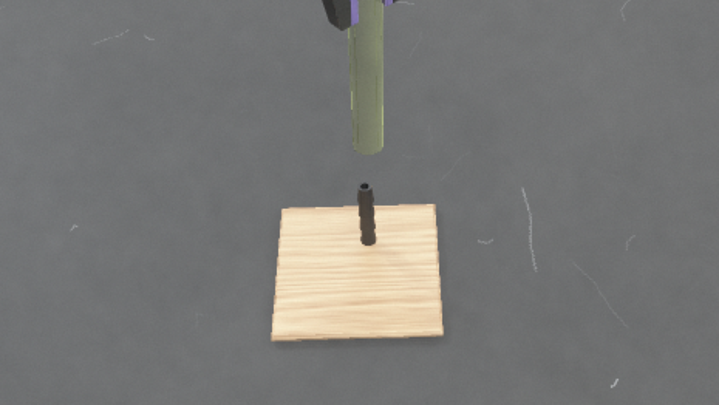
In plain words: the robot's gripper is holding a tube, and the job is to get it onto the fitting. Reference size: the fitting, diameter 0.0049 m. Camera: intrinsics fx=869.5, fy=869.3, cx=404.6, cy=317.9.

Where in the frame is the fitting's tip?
(364, 186)
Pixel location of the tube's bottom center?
(368, 145)
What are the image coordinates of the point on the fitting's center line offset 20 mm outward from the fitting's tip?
(360, 132)
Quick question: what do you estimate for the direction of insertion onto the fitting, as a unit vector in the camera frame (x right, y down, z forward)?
[0.01, 0.60, 0.80]
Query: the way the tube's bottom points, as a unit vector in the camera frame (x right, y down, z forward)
[-0.01, 0.62, 0.79]
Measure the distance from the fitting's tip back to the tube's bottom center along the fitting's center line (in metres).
0.012
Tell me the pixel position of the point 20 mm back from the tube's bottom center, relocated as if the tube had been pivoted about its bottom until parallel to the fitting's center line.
(364, 86)
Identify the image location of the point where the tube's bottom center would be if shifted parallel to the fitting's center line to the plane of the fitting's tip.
(370, 177)
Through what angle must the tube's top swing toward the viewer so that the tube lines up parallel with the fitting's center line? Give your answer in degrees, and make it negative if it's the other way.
1
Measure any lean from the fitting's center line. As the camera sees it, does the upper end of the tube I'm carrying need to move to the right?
No
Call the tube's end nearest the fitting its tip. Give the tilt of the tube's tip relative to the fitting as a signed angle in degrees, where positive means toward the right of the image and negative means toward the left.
-2°
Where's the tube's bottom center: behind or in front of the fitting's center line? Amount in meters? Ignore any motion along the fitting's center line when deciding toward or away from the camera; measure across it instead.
0.003 m behind
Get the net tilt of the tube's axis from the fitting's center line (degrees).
2
